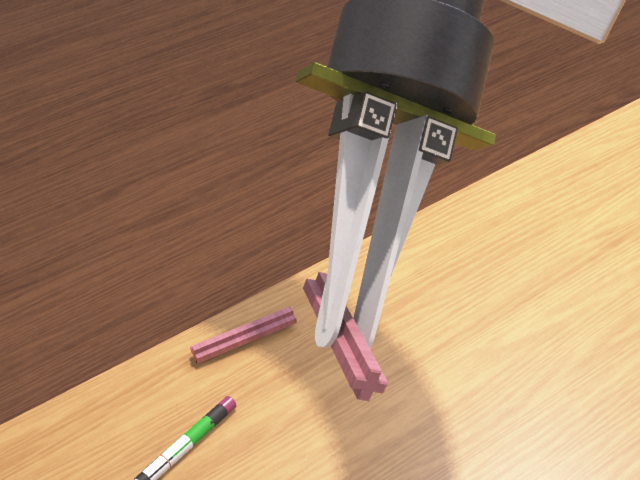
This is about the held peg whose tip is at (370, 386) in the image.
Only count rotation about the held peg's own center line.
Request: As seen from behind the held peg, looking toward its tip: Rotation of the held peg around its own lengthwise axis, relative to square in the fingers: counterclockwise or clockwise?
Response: clockwise
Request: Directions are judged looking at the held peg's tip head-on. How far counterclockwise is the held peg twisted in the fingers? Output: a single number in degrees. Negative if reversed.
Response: 5
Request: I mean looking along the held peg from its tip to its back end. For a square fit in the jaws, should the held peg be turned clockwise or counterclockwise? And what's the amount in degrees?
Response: clockwise, 5 degrees
